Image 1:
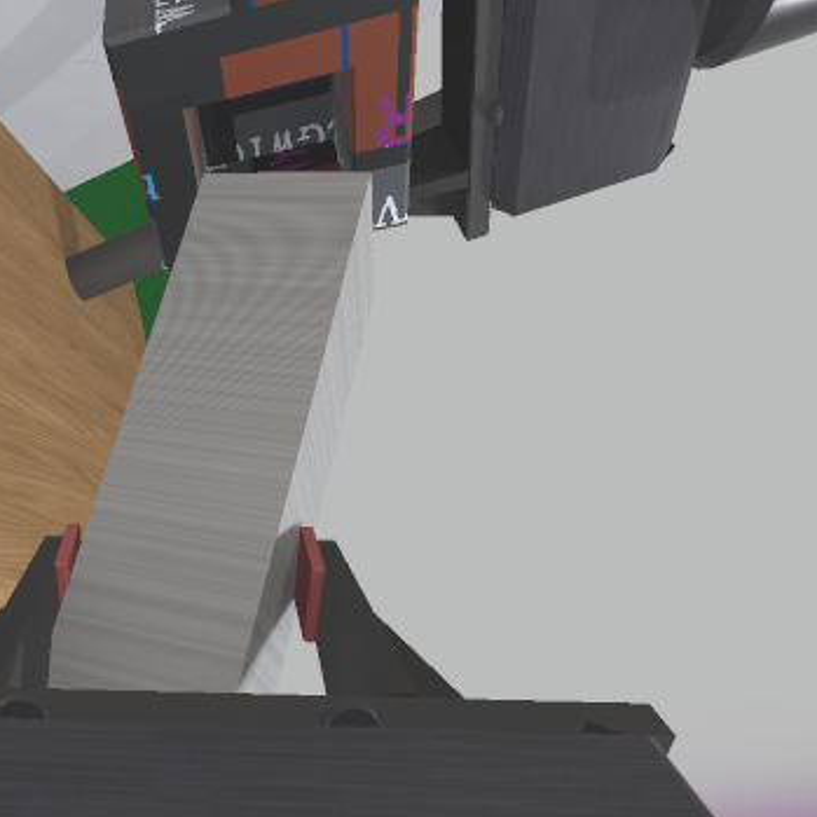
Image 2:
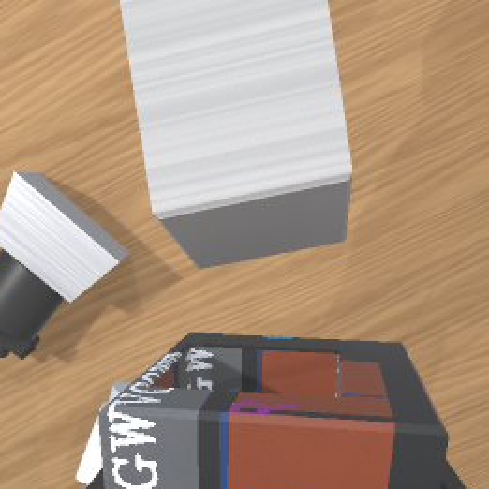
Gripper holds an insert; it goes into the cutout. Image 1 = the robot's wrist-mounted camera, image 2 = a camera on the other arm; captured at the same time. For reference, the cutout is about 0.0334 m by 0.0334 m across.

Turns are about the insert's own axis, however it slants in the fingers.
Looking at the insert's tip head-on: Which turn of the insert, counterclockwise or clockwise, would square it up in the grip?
counterclockwise
